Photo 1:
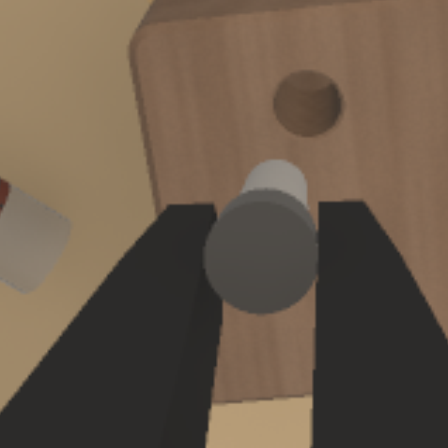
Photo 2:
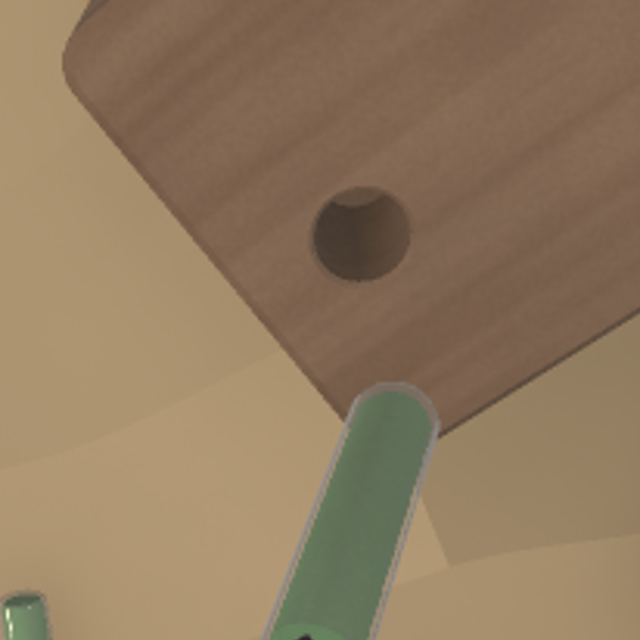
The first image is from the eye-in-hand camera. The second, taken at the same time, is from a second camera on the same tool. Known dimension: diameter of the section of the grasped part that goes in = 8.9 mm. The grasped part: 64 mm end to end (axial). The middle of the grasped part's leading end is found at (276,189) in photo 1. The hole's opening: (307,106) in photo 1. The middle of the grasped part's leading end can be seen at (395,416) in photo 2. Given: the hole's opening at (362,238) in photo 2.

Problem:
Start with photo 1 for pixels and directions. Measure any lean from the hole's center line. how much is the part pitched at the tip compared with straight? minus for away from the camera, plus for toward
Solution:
-16°
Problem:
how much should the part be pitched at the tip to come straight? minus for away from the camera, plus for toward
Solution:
+16°
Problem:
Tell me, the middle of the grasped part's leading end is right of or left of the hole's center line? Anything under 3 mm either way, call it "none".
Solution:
Left
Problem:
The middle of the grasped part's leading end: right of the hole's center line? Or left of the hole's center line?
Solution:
Left
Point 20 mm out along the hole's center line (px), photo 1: (304,144)
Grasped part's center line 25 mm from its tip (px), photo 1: (271,210)
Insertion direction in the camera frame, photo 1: [0.01, -0.40, 0.92]
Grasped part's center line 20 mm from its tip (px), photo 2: (352,541)
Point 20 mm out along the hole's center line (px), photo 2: (369,304)
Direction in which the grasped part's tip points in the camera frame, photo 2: [0.32, -0.63, 0.71]
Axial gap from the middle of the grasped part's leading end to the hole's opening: 40.1 mm
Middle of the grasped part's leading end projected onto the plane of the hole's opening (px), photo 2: (376,263)
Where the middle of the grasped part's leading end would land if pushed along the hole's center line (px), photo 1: (285,105)
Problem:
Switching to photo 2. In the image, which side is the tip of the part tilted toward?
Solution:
Right
